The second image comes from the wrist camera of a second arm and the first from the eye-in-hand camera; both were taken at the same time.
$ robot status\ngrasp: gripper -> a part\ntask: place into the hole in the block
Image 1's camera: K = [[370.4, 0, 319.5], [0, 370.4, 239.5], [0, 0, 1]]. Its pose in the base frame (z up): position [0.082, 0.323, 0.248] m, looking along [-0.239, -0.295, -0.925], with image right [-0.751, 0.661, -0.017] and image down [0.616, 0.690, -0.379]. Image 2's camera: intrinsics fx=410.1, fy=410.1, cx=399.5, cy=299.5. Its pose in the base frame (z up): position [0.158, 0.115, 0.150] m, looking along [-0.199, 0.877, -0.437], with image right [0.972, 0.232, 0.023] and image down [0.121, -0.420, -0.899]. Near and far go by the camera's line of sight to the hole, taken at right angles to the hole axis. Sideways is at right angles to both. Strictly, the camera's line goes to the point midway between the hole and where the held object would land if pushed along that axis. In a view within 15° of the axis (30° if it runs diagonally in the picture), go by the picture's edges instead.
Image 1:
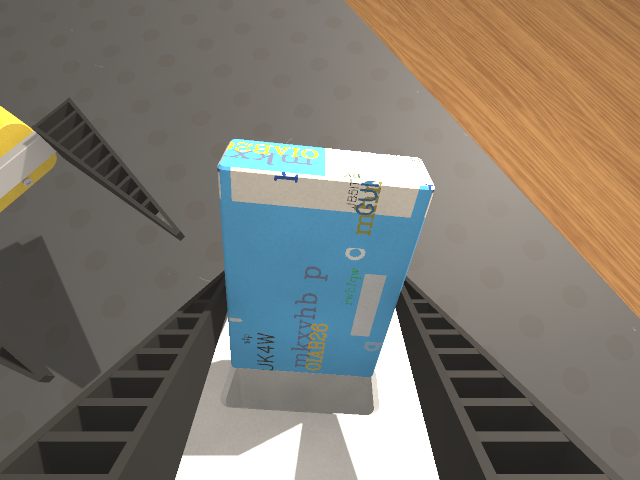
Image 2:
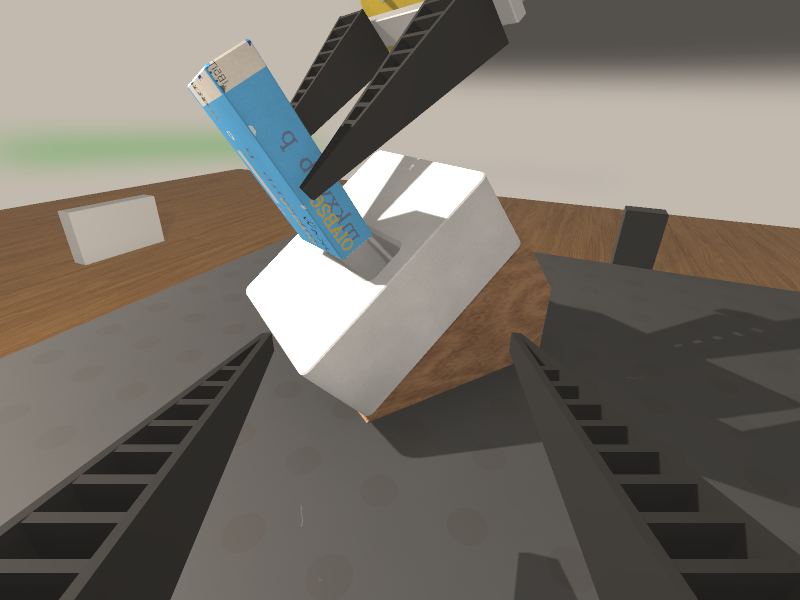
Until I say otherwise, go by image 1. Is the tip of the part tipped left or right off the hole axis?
Left
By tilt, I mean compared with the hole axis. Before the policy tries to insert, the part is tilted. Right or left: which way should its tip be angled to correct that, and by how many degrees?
Right, 4 degrees
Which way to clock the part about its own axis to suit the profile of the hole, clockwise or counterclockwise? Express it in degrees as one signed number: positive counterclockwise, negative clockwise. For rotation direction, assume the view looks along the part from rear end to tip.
-3
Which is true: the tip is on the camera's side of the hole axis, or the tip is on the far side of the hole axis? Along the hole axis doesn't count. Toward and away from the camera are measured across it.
Far side
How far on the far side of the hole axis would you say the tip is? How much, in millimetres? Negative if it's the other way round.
5.5
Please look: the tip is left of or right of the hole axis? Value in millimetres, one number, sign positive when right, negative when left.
1.0
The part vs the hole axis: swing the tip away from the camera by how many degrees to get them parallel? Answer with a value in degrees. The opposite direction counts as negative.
-10
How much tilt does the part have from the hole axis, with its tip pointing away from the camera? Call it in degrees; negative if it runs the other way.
10
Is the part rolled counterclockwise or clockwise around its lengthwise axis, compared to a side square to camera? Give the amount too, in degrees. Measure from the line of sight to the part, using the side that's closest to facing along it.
Counterclockwise, 4°
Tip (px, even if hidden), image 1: (303, 353)
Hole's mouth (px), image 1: (301, 384)
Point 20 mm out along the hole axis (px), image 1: (301, 349)
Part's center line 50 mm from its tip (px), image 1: (315, 263)
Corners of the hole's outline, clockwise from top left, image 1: (237, 360), (371, 368), (375, 412), (223, 402)
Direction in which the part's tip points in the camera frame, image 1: [-0.10, 0.79, 0.60]
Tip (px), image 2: (334, 237)
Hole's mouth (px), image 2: (356, 245)
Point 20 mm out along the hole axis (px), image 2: (333, 220)
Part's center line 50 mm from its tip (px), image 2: (273, 150)
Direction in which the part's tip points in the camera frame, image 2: [0.46, 0.70, 0.55]
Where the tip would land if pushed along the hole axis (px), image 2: (349, 252)
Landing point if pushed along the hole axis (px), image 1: (303, 374)
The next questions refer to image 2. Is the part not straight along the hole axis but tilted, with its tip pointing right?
No
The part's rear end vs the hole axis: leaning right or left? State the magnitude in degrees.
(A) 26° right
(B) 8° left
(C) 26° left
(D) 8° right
D
